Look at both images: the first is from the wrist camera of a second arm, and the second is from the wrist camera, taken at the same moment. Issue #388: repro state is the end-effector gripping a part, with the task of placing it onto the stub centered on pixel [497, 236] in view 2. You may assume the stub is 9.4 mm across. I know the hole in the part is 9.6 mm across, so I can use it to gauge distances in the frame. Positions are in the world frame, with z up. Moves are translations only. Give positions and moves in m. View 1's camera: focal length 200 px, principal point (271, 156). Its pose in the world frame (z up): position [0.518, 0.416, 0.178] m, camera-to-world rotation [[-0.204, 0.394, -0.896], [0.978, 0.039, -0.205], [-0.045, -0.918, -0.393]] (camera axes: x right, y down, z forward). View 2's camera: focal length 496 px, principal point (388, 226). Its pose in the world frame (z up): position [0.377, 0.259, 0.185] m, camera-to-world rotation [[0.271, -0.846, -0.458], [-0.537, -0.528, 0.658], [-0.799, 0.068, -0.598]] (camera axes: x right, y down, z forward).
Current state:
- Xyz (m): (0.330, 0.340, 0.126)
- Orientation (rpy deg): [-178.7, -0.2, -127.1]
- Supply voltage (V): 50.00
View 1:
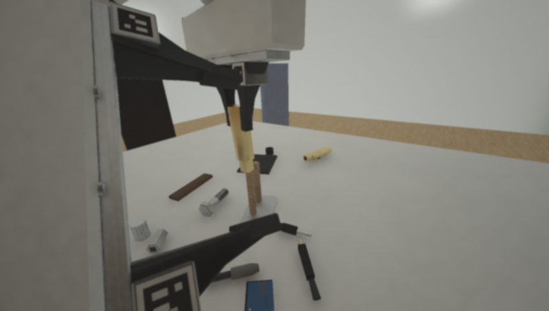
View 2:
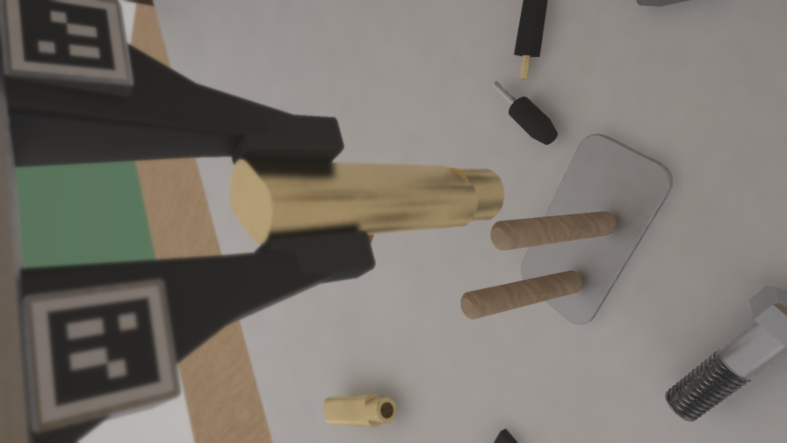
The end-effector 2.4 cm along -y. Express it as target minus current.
(0.000, -0.024, 0.000)
